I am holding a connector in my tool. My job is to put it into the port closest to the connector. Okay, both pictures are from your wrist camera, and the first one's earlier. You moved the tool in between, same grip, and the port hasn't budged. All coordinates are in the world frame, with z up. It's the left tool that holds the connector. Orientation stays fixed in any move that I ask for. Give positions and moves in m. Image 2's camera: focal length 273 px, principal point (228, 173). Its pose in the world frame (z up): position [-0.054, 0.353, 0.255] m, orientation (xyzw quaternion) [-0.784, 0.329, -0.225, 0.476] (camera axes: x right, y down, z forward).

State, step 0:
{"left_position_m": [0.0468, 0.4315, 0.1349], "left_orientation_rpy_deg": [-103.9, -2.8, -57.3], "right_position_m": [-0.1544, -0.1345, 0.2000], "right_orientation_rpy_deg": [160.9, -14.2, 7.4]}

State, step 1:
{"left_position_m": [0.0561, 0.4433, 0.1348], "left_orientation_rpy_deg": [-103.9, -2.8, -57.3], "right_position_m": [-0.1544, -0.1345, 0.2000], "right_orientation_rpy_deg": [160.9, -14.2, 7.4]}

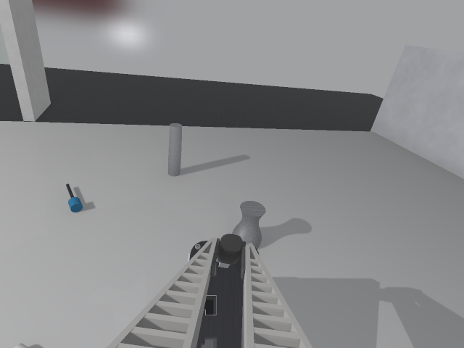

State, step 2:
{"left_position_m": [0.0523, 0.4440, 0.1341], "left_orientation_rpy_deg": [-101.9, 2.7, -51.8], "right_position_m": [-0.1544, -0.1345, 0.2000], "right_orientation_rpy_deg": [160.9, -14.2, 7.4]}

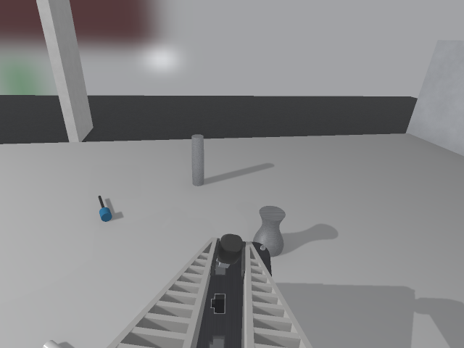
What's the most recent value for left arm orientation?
[-101.9, 2.7, -51.8]
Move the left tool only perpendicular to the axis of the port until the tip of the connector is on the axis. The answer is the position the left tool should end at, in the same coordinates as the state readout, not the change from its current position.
[0.0496, 0.4446, 0.1334]
